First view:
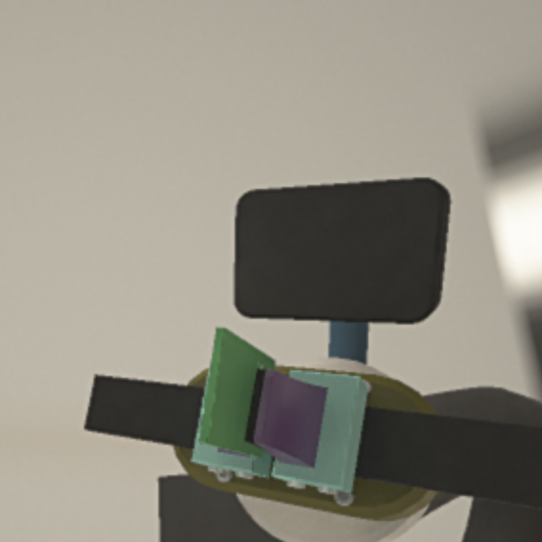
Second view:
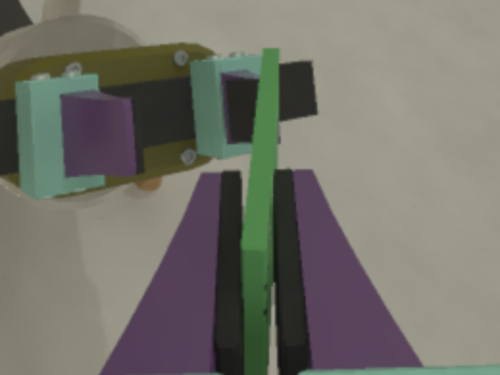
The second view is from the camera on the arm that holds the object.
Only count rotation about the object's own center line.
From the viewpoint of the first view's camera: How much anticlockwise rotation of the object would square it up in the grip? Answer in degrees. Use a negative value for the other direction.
-1

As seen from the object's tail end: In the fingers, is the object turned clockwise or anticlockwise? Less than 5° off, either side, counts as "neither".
neither
